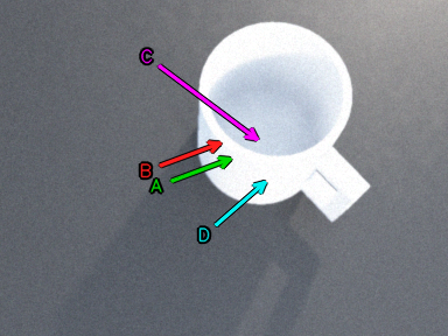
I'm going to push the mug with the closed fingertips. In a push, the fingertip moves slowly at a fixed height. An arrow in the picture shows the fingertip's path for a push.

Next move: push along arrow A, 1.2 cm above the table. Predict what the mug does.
It slides along with almost no turn.
